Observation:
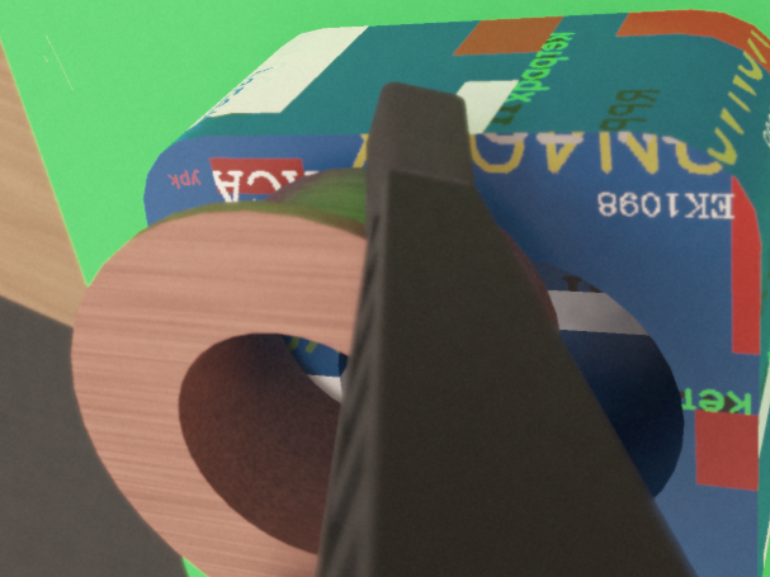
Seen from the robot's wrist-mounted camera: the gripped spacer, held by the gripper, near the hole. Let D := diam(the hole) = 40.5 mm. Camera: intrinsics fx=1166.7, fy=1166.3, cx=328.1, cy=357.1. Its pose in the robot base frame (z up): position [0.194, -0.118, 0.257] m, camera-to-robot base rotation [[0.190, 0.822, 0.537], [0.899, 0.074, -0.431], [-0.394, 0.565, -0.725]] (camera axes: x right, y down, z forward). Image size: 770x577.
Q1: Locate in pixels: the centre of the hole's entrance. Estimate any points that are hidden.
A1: [501, 404]
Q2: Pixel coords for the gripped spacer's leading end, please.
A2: [387, 327]
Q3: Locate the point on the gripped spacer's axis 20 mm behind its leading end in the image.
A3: [315, 437]
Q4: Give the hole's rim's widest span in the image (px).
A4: 359 px
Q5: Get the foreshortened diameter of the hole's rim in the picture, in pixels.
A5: 267 px
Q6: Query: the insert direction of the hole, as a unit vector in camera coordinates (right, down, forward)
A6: [0.39, -0.56, 0.72]
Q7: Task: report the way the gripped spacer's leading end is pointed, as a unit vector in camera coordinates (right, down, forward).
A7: [0.39, -0.56, 0.72]
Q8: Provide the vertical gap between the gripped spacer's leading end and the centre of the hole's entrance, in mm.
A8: 2.2 mm
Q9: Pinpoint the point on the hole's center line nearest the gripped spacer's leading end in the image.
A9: [495, 416]
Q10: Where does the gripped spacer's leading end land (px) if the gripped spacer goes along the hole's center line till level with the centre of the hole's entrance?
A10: [394, 316]
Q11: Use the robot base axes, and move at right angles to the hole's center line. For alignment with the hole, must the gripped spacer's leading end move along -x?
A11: no
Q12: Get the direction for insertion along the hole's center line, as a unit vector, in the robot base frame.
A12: [0.00, 0.00, -1.00]
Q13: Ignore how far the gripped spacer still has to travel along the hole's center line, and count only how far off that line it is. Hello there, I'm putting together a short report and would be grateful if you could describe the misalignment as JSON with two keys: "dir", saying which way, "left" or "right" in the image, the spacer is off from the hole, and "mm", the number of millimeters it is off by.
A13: {"dir": "left", "mm": 15.4}
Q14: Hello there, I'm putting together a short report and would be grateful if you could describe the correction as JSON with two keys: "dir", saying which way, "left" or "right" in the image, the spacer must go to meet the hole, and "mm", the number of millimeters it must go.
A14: {"dir": "right", "mm": 15.4}
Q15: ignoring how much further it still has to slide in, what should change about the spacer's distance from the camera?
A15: make it farther
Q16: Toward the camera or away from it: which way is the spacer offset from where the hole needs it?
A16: Toward
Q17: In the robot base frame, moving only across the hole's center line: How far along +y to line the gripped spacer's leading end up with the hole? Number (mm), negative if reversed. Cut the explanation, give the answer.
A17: 11.3
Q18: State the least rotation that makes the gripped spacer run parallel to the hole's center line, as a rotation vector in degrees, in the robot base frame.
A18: [0, 0, 0]
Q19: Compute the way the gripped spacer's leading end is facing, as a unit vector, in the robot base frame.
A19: [0.00, 0.00, -1.00]
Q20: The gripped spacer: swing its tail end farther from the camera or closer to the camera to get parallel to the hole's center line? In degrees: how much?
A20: 0°
